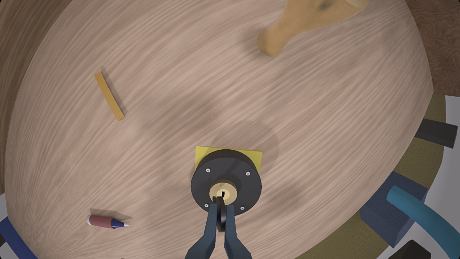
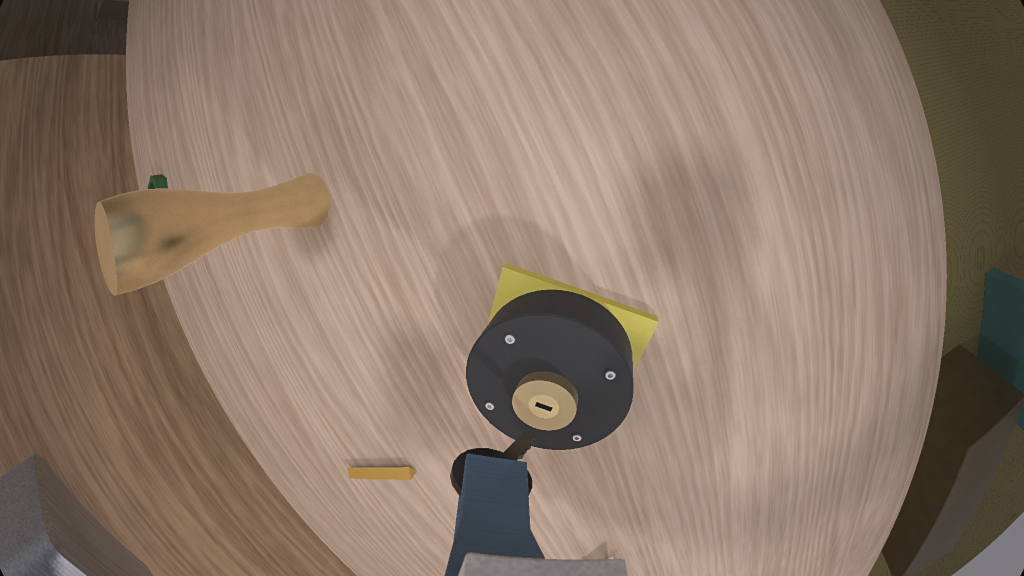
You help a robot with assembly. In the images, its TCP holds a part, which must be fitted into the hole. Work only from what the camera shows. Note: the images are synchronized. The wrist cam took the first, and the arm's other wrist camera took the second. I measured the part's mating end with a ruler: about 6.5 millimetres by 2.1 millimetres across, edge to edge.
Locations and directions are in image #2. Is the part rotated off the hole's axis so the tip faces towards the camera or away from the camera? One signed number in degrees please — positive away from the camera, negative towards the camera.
13
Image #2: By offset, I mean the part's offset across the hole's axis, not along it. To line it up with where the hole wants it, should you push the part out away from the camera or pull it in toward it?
Pull in
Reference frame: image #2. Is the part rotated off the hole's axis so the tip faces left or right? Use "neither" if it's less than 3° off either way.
Right
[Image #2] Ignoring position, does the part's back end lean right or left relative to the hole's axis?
Left
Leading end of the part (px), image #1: (213, 198)
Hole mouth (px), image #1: (223, 194)
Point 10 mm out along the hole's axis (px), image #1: (222, 200)
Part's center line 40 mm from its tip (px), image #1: (221, 217)
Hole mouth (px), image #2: (543, 406)
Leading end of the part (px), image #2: (533, 433)
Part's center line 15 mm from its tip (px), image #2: (517, 451)
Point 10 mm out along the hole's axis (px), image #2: (538, 423)
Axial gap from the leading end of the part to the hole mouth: 8.2 mm
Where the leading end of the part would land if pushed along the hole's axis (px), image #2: (537, 420)
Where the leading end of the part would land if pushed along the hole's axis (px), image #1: (214, 193)
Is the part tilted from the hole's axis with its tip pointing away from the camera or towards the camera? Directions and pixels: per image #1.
Away
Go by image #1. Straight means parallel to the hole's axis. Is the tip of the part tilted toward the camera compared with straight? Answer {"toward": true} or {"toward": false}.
{"toward": false}
